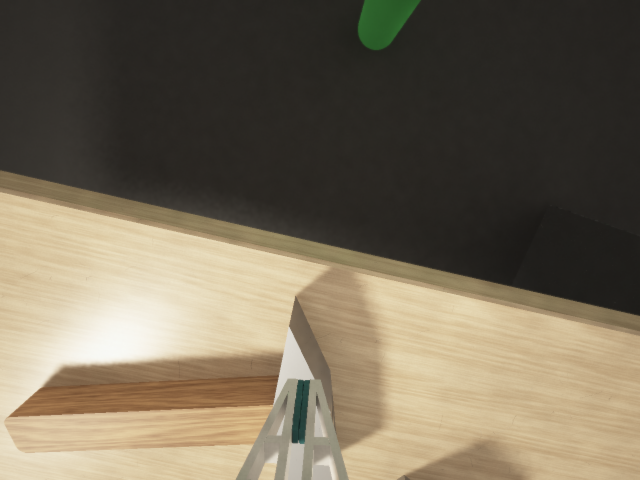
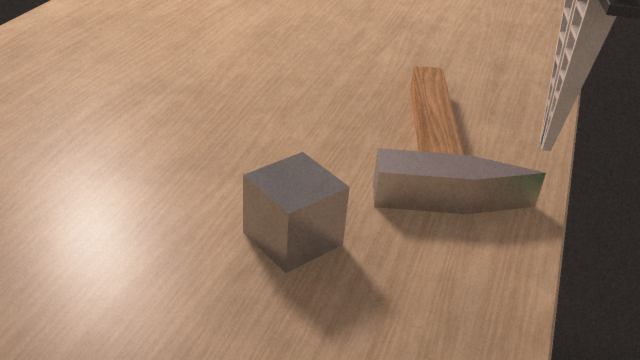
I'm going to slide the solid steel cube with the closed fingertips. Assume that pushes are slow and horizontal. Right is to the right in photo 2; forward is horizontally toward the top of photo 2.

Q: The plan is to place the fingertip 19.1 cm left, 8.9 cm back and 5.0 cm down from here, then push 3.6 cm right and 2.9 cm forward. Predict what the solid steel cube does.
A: It slides, and turns counterclockwise by about 45° (seen from above).
